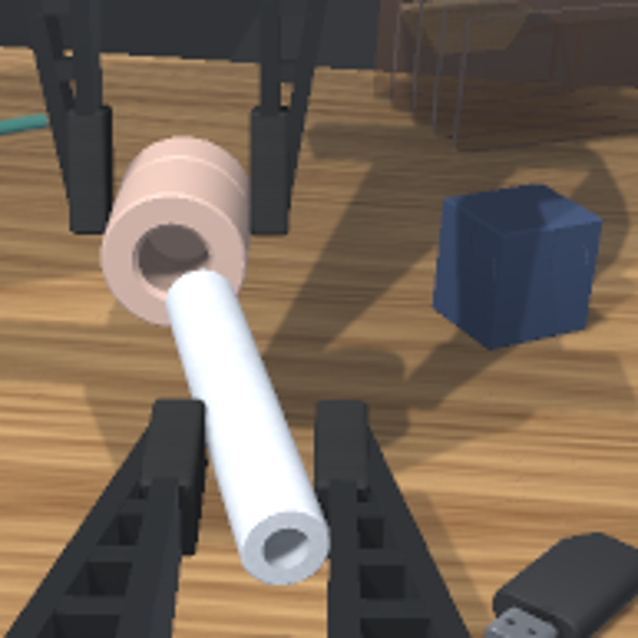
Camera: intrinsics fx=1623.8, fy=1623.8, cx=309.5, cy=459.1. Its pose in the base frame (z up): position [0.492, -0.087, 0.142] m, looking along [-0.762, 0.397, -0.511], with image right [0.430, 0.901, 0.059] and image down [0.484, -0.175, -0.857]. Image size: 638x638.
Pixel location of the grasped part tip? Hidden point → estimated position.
x=201, y=302
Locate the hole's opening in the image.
x=173, y=263
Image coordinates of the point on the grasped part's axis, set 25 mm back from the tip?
x=233, y=396
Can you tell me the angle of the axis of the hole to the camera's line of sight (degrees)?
24
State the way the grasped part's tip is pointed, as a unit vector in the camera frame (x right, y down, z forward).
[-0.20, -0.49, 0.85]
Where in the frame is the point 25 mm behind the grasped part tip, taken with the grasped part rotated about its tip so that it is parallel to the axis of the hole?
x=185, y=399
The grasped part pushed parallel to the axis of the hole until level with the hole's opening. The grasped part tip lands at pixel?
x=213, y=227
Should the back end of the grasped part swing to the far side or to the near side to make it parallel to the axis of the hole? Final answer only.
far side
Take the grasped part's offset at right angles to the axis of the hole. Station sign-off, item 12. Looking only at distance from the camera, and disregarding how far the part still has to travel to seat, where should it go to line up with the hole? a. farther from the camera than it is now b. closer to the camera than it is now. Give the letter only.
a
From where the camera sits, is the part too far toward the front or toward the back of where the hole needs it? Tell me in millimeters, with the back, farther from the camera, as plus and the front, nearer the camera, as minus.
-6.3 mm
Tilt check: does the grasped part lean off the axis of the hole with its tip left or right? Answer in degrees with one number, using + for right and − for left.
-12
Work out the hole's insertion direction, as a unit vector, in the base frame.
[-0.90, 0.44, 0.00]
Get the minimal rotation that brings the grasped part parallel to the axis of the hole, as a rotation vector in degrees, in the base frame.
[1, 1, -12]
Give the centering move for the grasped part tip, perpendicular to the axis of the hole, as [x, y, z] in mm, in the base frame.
[-2.3, -4.8, -5.6]
